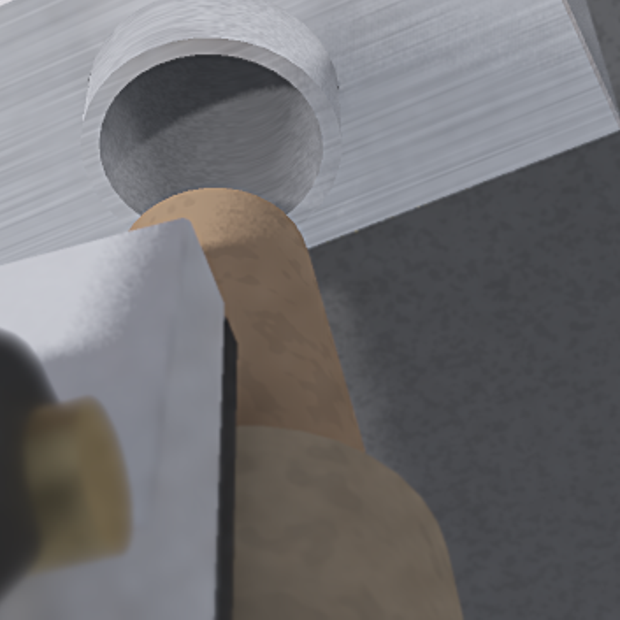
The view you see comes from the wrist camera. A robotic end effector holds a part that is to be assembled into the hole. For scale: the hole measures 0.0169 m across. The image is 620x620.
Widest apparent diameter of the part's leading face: 193 px
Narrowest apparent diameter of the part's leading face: 159 px
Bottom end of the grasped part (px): (213, 270)
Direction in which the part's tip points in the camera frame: [-0.06, -0.50, 0.86]
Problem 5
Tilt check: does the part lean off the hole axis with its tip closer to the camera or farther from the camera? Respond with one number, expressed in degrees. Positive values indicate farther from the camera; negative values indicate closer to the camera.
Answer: 5
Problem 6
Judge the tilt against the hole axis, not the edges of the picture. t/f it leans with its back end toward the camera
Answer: true
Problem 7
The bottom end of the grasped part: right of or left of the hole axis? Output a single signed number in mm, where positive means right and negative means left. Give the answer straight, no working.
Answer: 1
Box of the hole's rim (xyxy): [100, 54, 322, 237]
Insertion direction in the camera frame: [0.01, -0.57, 0.82]
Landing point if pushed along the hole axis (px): (218, 143)
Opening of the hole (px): (211, 149)
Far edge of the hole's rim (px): (207, 237)
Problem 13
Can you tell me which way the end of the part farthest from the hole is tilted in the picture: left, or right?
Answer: Right
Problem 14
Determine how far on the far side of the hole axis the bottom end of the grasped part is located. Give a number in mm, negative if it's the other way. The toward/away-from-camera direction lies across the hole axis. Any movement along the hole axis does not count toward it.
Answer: -1
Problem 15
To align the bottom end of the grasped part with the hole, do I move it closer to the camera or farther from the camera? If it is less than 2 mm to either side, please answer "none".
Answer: none
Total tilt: 6°
